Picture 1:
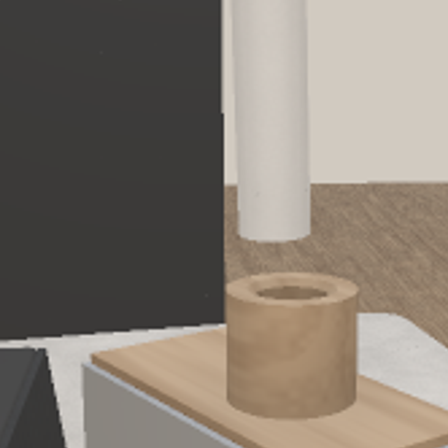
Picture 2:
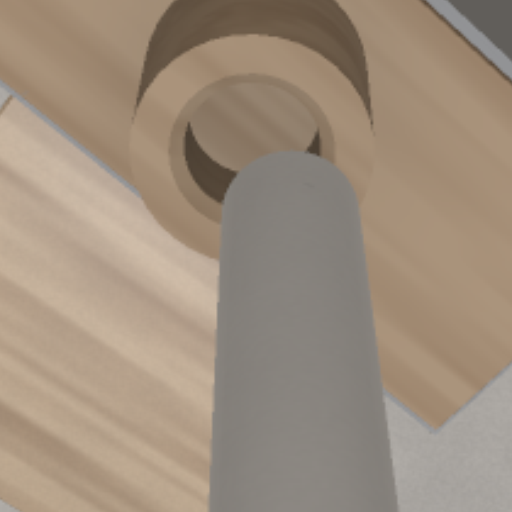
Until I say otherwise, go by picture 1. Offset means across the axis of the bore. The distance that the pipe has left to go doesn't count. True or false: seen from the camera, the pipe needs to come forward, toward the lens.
True

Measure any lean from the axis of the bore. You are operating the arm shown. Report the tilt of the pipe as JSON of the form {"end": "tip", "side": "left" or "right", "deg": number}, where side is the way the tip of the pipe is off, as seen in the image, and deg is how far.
{"end": "tip", "side": "right", "deg": 2}

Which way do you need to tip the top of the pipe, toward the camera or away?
away

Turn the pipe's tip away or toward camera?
toward

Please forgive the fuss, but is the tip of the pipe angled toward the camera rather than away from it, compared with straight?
No

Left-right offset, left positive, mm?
3.0 mm

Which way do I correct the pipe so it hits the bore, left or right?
right

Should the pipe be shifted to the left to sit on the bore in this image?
No
